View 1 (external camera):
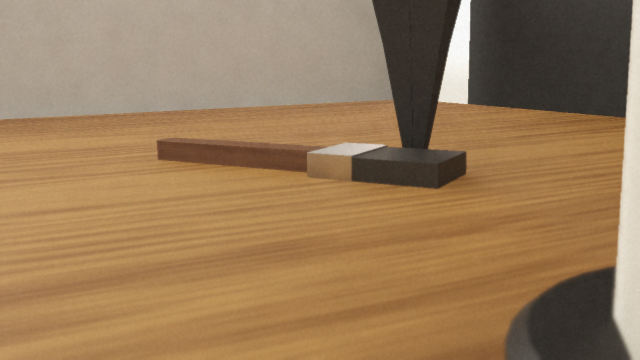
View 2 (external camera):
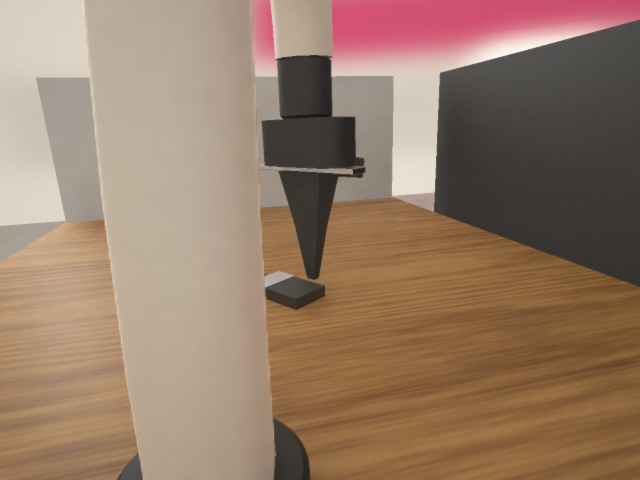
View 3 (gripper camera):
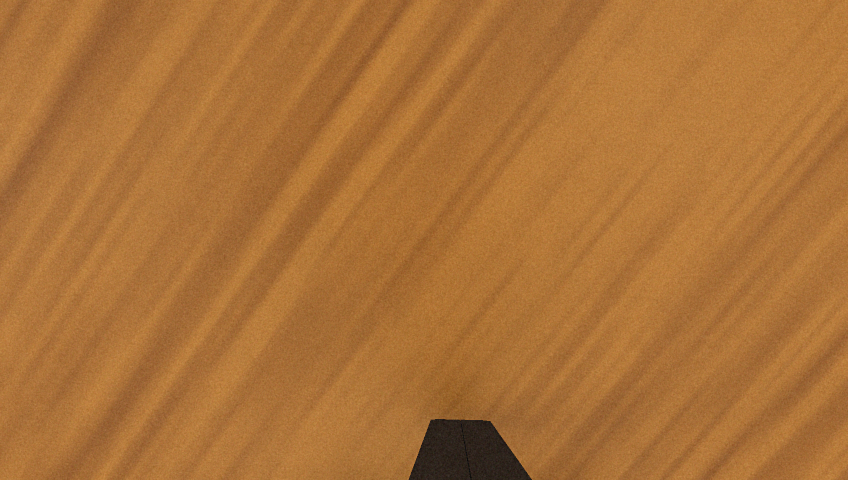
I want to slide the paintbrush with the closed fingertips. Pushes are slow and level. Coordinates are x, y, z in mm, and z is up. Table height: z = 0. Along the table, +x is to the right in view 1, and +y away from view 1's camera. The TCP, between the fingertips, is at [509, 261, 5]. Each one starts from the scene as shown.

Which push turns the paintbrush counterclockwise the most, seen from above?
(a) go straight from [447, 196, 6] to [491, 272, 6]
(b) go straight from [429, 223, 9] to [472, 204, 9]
(a)
